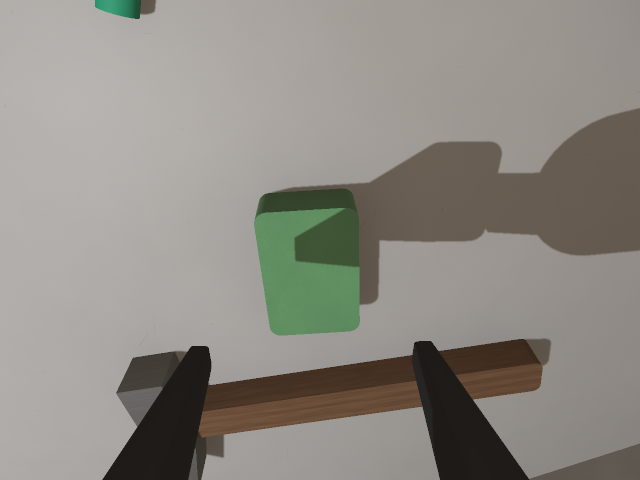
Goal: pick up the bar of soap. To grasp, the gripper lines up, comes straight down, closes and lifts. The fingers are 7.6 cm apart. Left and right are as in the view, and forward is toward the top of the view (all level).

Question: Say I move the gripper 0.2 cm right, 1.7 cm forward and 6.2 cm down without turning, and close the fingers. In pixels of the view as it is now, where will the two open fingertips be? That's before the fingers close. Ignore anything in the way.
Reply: (235, 233) and (393, 231)

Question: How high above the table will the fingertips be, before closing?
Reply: 2.5 cm

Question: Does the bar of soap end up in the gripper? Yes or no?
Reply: No
